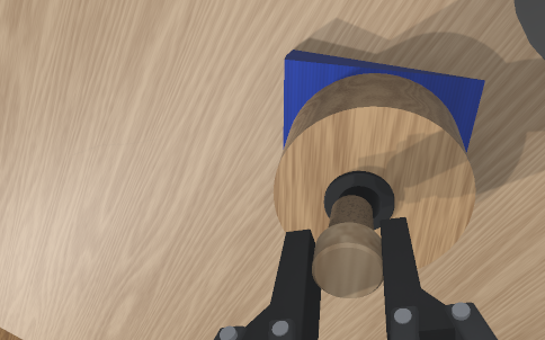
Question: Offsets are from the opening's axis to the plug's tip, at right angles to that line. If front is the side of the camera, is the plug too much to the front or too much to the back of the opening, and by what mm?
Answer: Too much to the front, 1.8 mm.
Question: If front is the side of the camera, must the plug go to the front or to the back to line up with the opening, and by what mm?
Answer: To the back, 1.8 mm.
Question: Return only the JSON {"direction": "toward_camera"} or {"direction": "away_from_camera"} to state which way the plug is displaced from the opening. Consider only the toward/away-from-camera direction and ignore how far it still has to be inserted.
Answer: {"direction": "toward_camera"}
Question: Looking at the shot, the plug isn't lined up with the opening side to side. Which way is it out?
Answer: Left
